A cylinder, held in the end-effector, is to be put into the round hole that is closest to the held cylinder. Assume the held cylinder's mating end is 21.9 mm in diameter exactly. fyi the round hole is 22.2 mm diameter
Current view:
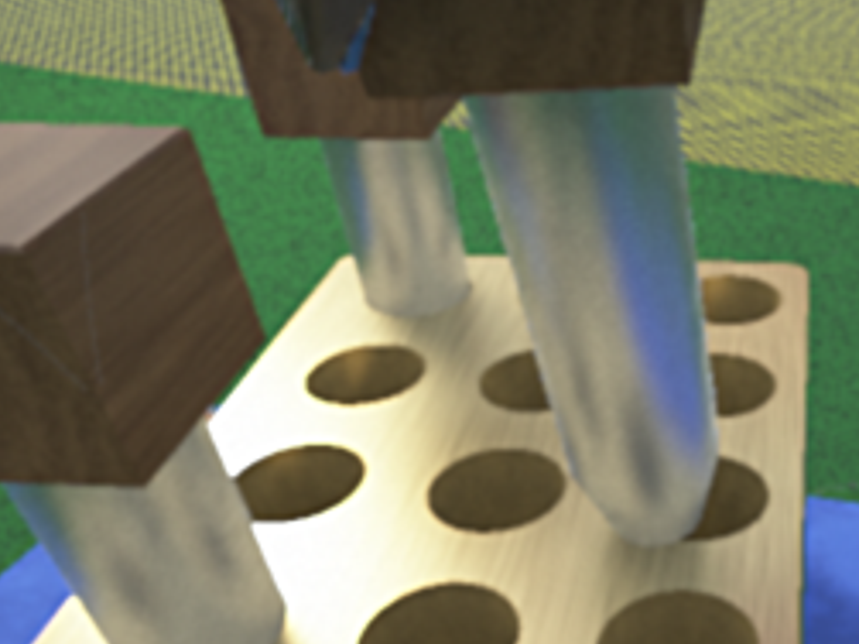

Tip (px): (656, 512)
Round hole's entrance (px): (700, 495)
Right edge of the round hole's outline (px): (769, 491)
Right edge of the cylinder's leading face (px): (701, 506)
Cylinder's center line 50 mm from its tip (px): (595, 215)
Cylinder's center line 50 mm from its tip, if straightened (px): (630, 188)
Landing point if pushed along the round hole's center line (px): (656, 517)
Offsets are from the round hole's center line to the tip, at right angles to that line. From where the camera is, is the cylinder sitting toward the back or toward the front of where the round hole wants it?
front
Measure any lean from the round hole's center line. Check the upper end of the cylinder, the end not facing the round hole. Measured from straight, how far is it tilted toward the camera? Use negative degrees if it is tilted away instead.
7°
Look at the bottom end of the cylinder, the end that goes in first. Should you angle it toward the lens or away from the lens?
toward
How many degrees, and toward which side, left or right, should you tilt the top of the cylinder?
5 degrees, right
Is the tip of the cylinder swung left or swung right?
It's swung right.
